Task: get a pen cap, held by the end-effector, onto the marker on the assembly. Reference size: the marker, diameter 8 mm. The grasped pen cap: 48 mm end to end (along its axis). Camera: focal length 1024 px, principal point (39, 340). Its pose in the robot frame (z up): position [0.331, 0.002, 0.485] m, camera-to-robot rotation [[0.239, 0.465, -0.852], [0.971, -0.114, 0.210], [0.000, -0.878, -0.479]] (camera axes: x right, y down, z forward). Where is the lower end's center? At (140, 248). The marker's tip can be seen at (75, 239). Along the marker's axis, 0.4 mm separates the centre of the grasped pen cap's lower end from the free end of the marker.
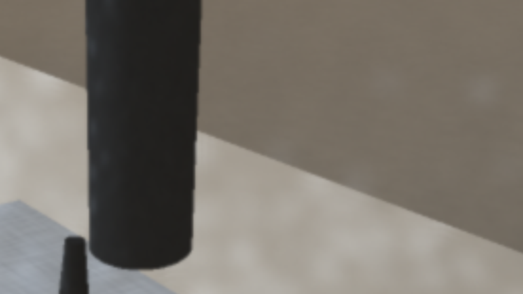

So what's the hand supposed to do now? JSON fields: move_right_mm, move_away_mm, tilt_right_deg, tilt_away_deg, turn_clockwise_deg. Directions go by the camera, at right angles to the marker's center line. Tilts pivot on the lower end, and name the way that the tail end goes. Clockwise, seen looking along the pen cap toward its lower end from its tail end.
{"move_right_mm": -7.3, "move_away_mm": 3.0, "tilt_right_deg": 2, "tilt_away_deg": 2, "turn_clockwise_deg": 0}
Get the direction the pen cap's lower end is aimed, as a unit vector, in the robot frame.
[-0.02, 0.05, -1.00]
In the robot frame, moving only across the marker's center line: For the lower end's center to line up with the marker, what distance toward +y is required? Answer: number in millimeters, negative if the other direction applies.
-6.1
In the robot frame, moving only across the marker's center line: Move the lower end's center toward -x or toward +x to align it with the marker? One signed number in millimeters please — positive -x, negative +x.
5.1
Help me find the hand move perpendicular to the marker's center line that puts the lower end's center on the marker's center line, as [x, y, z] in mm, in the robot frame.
[-5.1, -6.1, 0.0]
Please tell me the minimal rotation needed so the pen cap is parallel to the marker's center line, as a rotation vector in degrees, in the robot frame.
[-3, -1, 0]
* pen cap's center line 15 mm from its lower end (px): (142, 116)
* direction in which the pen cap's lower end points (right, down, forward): [0.04, 0.86, 0.50]
